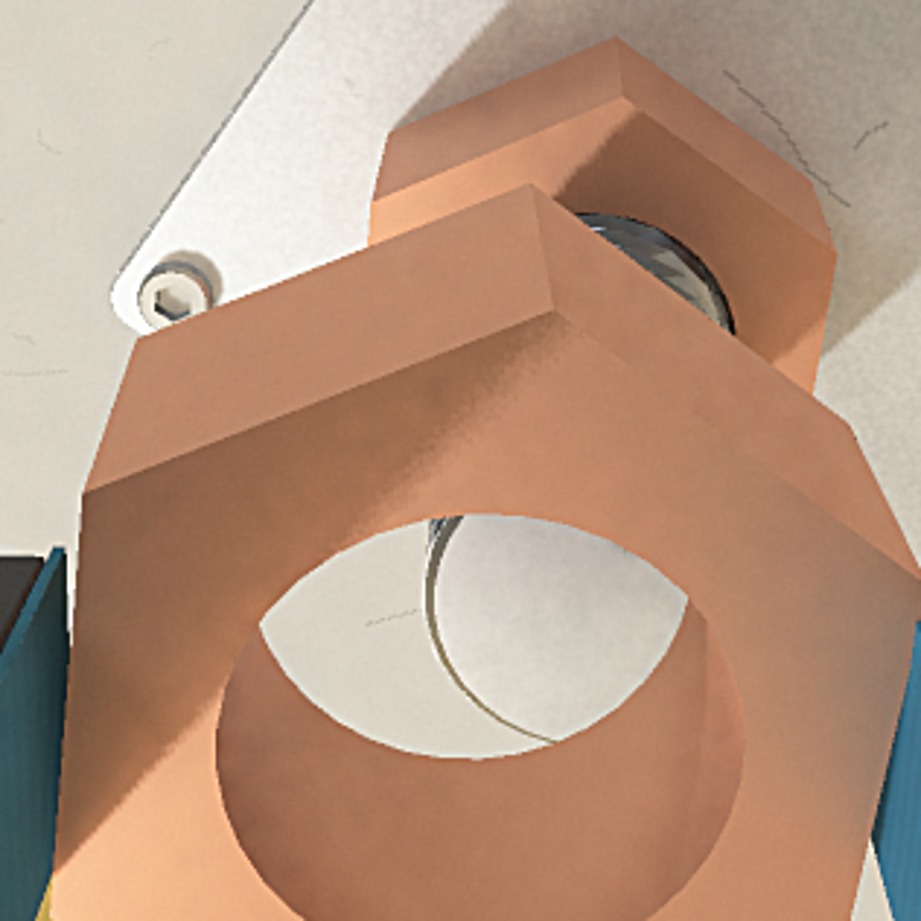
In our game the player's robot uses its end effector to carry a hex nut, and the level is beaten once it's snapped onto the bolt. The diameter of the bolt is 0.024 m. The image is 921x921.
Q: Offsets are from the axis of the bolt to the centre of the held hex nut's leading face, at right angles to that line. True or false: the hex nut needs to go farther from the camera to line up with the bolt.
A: True
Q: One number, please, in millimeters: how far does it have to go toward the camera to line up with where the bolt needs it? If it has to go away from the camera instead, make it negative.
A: -12 mm
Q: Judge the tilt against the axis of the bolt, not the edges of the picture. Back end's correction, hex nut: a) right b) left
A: b
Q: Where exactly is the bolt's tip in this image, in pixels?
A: (600, 603)
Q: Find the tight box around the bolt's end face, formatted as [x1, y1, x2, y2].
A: [434, 452, 766, 745]
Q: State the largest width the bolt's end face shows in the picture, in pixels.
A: 332
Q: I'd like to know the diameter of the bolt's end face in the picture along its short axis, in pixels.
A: 291
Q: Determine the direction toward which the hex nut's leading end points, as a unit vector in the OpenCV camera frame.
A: [-0.08, -0.38, 0.92]
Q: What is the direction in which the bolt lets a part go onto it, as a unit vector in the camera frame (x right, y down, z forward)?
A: [-0.02, -0.41, 0.91]
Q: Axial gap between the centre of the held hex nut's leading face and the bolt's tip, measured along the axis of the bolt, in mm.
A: 18 mm
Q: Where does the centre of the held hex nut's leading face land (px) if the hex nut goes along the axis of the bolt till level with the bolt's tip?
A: (481, 433)
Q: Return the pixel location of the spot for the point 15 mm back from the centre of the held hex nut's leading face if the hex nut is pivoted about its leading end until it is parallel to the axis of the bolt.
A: (462, 706)
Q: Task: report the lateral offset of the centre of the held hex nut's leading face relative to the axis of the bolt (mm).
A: 14
